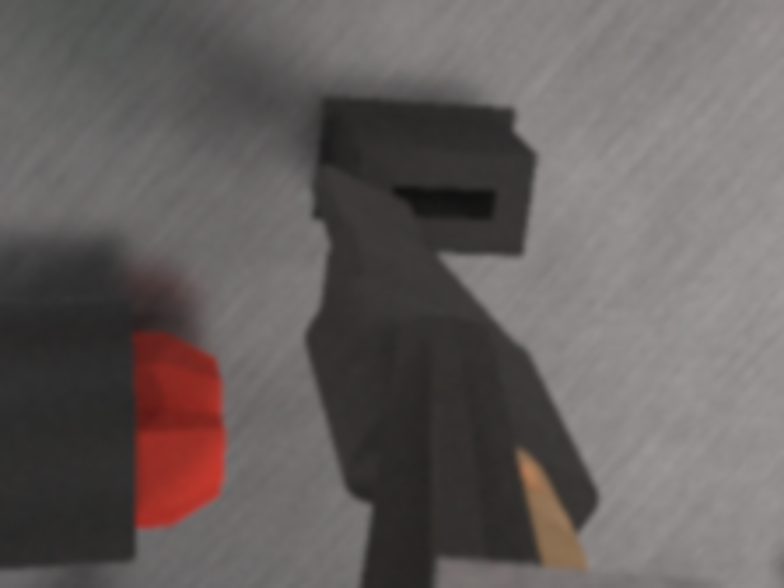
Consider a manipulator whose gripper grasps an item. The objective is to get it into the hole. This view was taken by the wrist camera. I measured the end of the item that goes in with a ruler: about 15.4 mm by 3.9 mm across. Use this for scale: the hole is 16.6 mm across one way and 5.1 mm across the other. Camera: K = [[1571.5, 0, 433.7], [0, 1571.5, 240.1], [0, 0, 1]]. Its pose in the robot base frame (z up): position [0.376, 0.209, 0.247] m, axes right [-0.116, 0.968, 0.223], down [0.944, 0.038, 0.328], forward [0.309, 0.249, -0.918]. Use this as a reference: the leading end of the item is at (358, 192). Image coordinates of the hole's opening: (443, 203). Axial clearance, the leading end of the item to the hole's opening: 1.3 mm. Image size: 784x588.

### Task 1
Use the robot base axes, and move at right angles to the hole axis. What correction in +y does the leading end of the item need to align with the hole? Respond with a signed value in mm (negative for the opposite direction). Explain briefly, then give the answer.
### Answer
Move right ≈ 13.6 mm, along [-0.12, 0.99, 0.00]
Move down in the image ≈ 3.2 mm, along [0.99, 0.12, 0.00]
y: 13.6 × 0.99 + 3.2 × 0.12 = 13.8 mm
Answer: 13.8
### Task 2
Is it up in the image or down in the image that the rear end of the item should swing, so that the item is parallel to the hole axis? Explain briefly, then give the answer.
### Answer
Tip at (358, 192)
30 mm back along its center line: (398, 295)
If it were straight, that would be at (398, 259)
The difference has a component of 37.0 px down in the image
At about 6.94 px/mm, that's 37.0 / 6.94 = 5.3 mm
Its rear end leans asin(5.3 / 30) = 10° that way, so its tip points up in the image
Answer: Up
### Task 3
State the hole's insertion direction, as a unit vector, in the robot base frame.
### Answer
[0.00, 0.00, -1.00]
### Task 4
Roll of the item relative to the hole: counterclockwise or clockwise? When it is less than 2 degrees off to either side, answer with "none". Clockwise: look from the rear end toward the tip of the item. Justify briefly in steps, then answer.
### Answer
Across its tip, its midline runs from (352, 201) to (364, 182)
Matched to the hole, that would run from (356, 202) to (360, 181)
So it's rolled about 24° clockwise
Answer: Clockwise
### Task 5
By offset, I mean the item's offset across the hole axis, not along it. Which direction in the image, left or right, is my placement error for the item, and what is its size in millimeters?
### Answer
Left, 13.6 mm
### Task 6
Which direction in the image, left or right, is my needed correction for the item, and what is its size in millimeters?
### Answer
Right, 13.6 mm
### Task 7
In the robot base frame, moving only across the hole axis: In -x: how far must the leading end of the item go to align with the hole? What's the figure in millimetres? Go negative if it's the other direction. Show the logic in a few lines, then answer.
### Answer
Move right ≈ 13.6 mm, along [-0.12, 0.99, 0.00]
Move down in the image ≈ 3.2 mm, along [0.99, 0.12, 0.00]
x: 13.6 × -0.12 + 3.2 × 0.99 = 1.5 mm
Answer: -1.5
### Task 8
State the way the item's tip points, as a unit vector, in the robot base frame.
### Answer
[-0.18, -0.02, -0.98]
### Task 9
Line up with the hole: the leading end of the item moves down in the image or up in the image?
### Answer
Down
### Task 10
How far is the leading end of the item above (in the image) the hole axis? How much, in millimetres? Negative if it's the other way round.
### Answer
3.2
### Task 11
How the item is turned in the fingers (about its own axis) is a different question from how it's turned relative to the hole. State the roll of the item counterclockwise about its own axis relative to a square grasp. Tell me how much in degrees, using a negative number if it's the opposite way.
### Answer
-25
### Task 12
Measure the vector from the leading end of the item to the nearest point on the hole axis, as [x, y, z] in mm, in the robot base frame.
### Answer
[1.5, 13.8, 0.0]
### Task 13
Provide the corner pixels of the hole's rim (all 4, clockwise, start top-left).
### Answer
(393, 185), (497, 190), (493, 220), (389, 216)
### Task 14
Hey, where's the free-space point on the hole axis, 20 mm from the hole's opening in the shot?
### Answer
(475, 246)
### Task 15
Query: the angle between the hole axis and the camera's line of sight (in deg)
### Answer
22
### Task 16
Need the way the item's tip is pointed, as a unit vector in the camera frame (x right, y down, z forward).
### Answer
[-0.22, -0.49, 0.84]
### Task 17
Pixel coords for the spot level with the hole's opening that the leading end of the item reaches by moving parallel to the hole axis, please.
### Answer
(357, 189)
